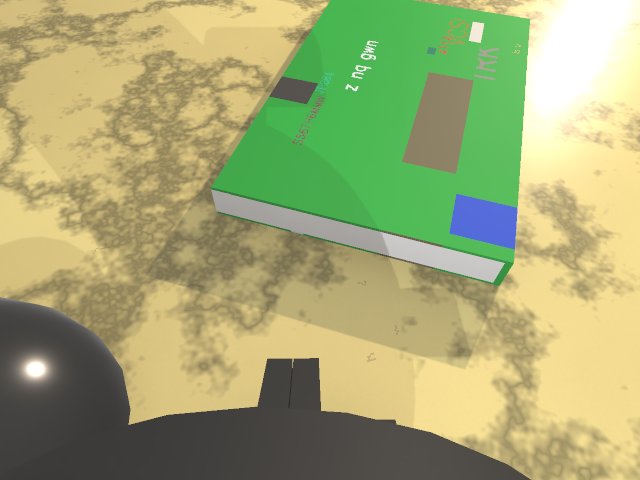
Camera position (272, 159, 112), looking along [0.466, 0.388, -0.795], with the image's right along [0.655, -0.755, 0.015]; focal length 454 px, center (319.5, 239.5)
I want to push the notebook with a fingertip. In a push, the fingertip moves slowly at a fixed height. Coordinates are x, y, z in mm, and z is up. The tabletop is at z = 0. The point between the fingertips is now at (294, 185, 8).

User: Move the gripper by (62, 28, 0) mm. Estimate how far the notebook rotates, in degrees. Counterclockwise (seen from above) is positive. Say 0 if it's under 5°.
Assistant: 0

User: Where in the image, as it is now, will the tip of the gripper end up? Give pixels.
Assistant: (364, 192)

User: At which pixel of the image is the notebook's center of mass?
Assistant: (398, 100)

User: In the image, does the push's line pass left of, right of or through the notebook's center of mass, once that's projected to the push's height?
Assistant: Through it

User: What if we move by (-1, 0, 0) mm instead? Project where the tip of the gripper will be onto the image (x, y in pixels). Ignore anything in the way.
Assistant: (290, 403)
